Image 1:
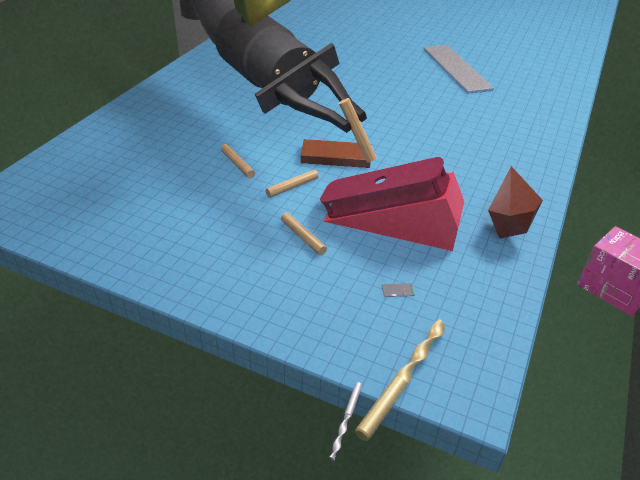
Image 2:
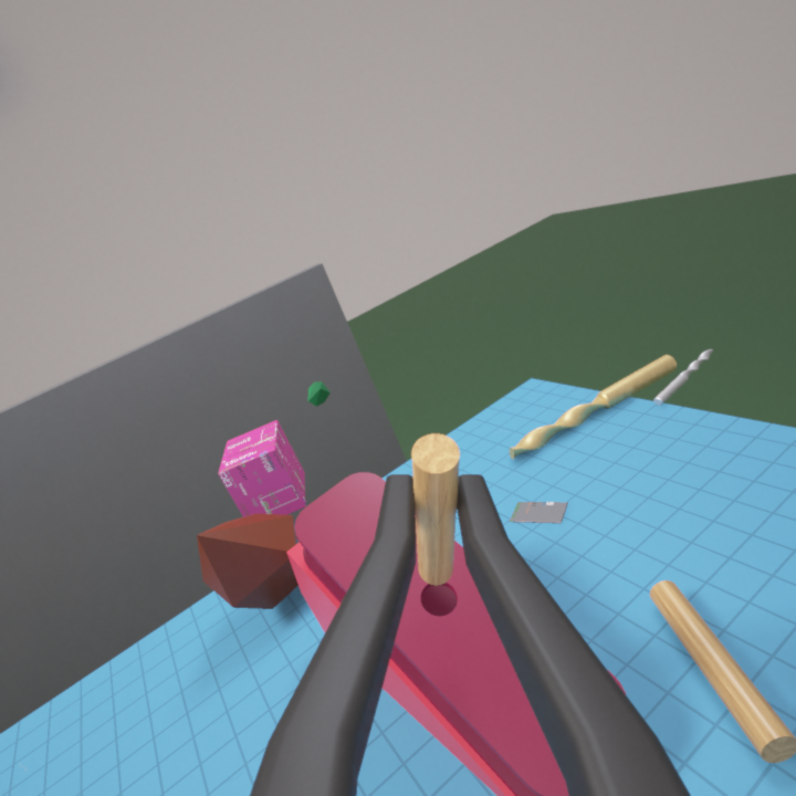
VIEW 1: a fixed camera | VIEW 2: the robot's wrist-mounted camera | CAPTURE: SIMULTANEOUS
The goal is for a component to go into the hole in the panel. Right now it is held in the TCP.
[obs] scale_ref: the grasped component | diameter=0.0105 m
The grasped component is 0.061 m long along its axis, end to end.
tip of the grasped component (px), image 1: x=371, y=159
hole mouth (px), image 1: x=379, y=179
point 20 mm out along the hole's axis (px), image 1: x=372, y=162
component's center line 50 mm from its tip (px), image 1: x=349, y=112
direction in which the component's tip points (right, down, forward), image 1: [0.44, 0.80, 0.40]
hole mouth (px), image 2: x=439, y=598
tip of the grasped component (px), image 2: x=435, y=568
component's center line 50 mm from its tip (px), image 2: x=435, y=480
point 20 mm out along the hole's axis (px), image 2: x=439, y=568
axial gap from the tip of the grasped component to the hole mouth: 22.2 mm
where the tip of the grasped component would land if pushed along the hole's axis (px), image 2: x=435, y=601
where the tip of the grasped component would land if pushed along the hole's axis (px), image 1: x=380, y=178
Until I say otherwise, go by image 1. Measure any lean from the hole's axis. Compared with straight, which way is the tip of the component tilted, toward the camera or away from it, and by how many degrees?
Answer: Toward the camera, 5.1°
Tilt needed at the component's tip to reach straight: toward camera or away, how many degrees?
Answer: Away, 5.1°
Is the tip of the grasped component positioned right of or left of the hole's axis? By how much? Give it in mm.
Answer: right, 0.7 mm
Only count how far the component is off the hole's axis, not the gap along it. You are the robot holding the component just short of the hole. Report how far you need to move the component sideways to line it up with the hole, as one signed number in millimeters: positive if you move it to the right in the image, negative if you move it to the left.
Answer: -0.7 mm
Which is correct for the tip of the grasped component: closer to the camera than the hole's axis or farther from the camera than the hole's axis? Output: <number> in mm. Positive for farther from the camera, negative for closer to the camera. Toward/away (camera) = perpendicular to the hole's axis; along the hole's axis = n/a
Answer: 1.5
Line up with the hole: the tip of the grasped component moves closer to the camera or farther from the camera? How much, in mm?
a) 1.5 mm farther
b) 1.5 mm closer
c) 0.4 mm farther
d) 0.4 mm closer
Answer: b
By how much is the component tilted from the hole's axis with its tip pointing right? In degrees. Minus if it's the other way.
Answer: 1.5
